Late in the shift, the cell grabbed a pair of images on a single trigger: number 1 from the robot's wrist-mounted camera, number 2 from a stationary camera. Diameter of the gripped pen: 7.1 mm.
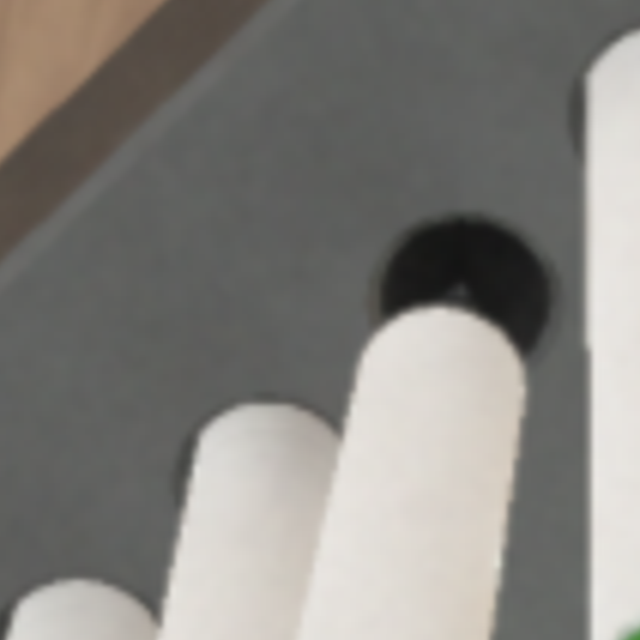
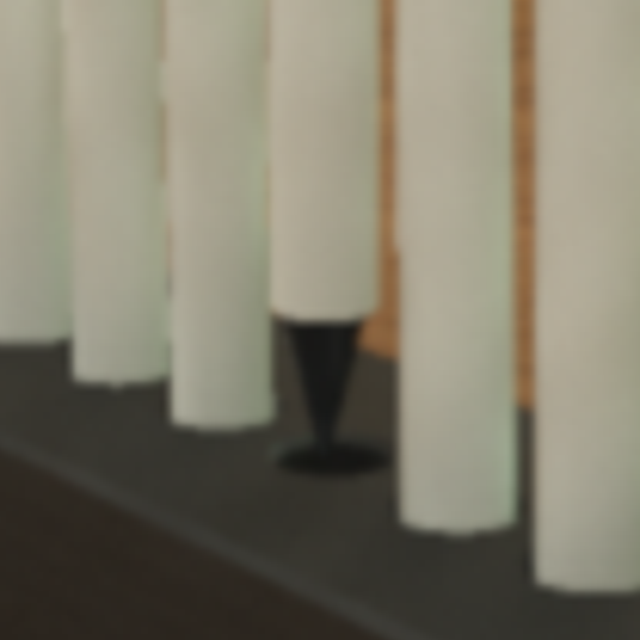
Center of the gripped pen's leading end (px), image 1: (458, 293)
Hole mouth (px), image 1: (465, 304)
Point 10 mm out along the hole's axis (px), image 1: (459, 388)
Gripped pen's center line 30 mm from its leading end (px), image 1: (404, 584)
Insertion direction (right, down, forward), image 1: [-0.03, -0.43, 0.90]
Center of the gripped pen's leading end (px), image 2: (324, 453)
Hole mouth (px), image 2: (333, 454)
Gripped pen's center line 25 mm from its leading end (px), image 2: (323, 92)
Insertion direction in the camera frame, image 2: [0.03, 0.98, 0.21]
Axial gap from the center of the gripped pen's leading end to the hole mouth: 0.2 mm
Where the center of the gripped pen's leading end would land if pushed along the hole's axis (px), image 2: (324, 455)
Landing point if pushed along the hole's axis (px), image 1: (458, 292)

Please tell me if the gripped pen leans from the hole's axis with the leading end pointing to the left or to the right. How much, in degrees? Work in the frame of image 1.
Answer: Right, 2°

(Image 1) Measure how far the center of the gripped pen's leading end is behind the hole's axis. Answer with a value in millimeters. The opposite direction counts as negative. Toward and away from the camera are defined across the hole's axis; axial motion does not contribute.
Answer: -0.5

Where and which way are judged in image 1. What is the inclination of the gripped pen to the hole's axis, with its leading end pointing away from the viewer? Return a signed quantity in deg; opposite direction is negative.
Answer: -1
